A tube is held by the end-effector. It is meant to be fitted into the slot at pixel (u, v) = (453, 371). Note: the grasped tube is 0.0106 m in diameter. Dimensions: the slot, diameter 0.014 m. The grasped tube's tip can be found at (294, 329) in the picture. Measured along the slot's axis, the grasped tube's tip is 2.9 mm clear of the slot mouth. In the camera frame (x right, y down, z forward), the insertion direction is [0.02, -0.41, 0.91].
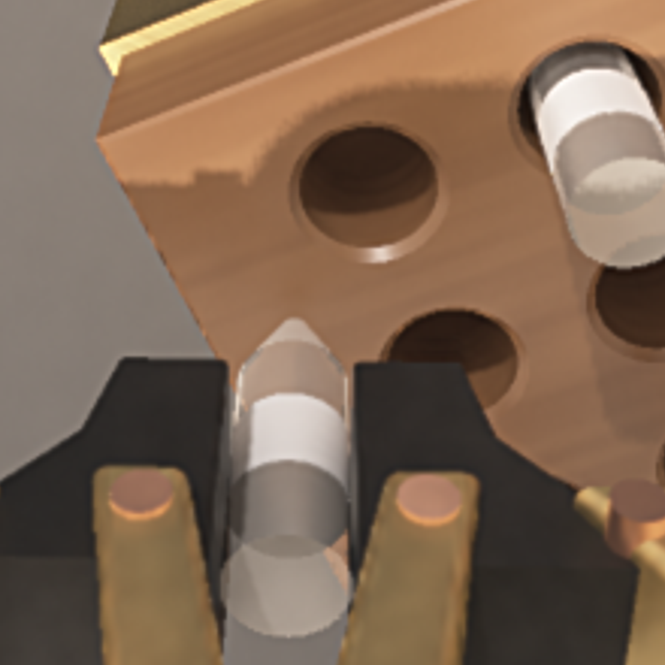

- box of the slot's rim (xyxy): [387, 315, 519, 424]
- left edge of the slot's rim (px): (387, 374)
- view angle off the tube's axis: 34 degrees
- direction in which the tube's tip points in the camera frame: [0.02, -0.41, 0.91]
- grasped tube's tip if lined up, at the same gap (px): (455, 387)
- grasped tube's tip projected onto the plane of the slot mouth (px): (295, 313)

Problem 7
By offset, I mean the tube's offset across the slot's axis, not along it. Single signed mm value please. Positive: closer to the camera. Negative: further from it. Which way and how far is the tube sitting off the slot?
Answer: 8
